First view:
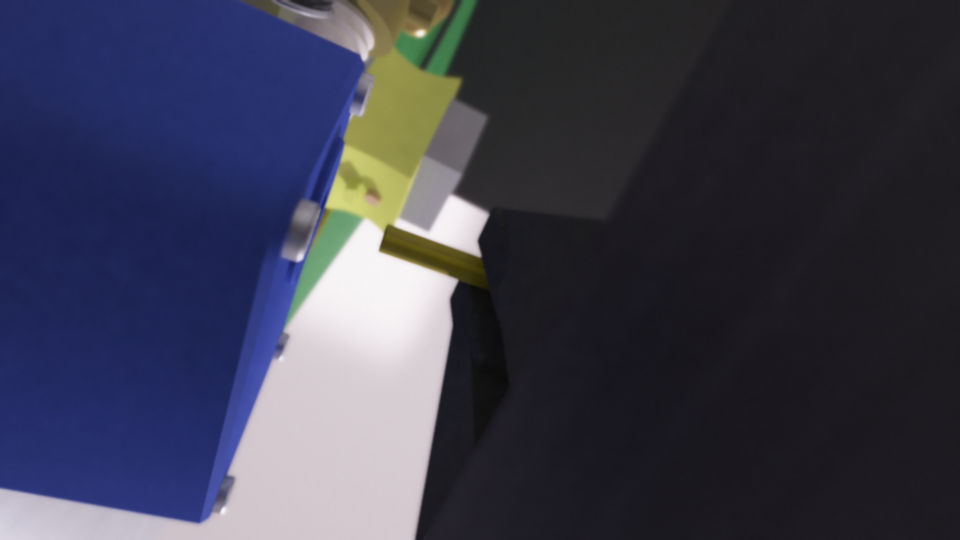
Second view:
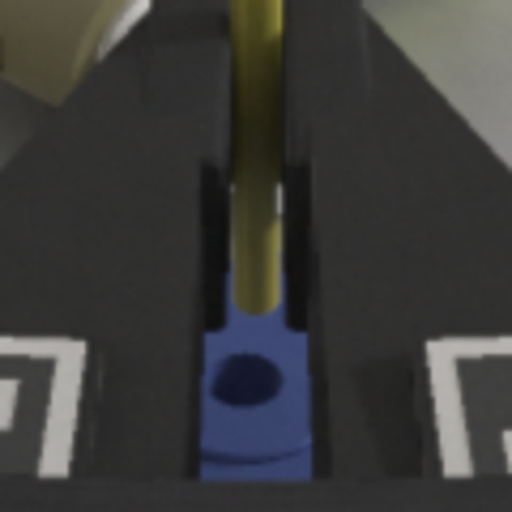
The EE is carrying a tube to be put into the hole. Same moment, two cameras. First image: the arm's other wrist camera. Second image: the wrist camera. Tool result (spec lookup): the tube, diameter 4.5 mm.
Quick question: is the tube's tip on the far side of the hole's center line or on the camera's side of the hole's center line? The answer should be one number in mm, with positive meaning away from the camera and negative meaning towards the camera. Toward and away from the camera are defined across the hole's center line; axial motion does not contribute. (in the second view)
1.9
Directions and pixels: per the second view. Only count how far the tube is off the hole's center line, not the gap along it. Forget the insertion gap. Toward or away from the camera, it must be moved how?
Toward the camera
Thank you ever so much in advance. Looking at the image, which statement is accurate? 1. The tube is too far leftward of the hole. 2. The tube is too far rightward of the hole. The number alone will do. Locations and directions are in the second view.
2
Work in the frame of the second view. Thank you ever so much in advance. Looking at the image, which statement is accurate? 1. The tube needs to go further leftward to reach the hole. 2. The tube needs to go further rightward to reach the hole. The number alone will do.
1
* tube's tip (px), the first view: [383, 237]
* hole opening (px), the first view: [320, 212]
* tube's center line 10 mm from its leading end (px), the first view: [445, 259]
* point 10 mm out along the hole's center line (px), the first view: [388, 237]
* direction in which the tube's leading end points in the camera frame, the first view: [-0.91, -0.32, -0.27]
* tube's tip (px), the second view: [255, 300]
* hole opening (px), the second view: [244, 379]
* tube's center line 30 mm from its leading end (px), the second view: [255, 48]
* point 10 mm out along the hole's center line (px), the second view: [243, 310]
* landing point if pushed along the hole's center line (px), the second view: [255, 366]
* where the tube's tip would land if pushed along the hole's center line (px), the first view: [320, 215]
